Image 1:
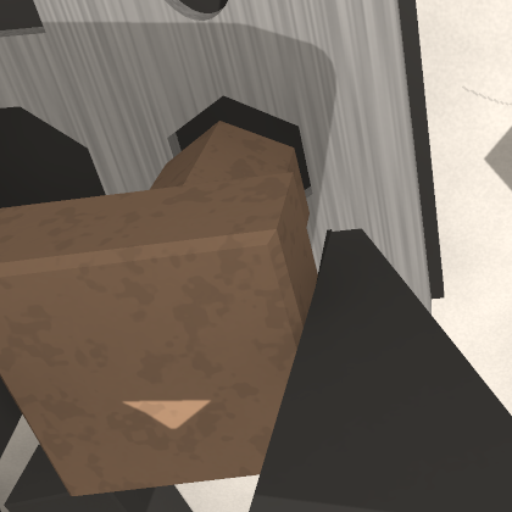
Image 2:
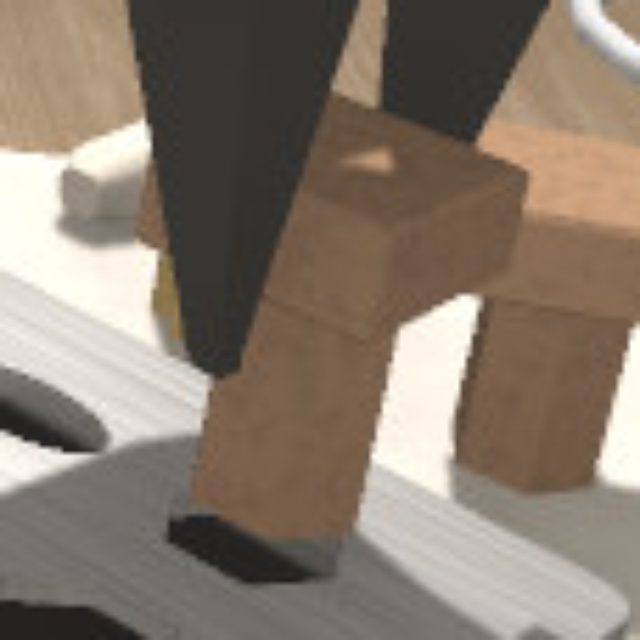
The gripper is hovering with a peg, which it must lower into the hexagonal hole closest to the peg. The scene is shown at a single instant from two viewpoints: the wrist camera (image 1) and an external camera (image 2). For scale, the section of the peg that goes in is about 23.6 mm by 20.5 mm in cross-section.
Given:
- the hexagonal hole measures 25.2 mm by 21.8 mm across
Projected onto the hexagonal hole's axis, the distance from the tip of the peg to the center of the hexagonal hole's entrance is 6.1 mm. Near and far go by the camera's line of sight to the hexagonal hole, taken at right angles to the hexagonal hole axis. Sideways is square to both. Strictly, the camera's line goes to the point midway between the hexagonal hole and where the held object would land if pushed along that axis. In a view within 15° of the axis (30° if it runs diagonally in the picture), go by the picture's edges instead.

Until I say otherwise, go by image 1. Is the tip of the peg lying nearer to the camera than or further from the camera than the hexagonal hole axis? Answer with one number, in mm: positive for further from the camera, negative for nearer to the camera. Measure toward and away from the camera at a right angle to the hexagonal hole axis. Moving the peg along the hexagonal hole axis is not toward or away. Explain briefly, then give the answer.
Image 1: tip at (239, 189), hexagonal hole at (241, 166)
Image 2: tip at (274, 494), hexagonal hole at (255, 533)
Let g be the gap along the axis, d the offset away from image 1's camera, and s the offset to the right in image 1
s ≈ 1.1 mm
In image 1 it looks 3.4 mm out along the axis: 0.49 g + 0.87 d - 0.01 s = 3.4
In image 2 it looks 5.3 mm out along the axis: 0.87 g - 0.45 d + 0.23 s = 5.3
Solving: g = 6.1 mm, d = 0.5 mm
So: 0.5
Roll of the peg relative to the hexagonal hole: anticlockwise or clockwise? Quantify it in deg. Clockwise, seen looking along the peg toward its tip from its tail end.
2° anticlockwise
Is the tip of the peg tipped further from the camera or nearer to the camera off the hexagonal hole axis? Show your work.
If it were straight, the peg would be seen about 31° from end-on
It's seen about 29° from end-on
Its tail end leans 31 - 29 = 2° nearer to the camera, so its tip points further from the camera
So: Further
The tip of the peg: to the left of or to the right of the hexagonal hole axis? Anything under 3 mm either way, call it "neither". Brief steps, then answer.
Tip at (239, 189), hexagonal hole at (241, 166)
Gap along the axis ≈ 6.1 mm
Pushed straight in, it lands at (247, 172)
Its miss has a component of 7.1 px to the right
Scale that way ≈ 6.17 px/mm
Offset = 7.1 / 6.17 = 1.2 mm
So: neither
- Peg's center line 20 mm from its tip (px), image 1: (212, 254)
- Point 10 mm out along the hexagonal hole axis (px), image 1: (228, 195)
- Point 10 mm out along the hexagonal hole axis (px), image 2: (269, 464)
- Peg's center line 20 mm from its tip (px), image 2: (303, 349)
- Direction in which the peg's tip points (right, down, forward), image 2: [-0.15, 0.93, 0.34]
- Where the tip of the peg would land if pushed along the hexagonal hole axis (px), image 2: (265, 536)
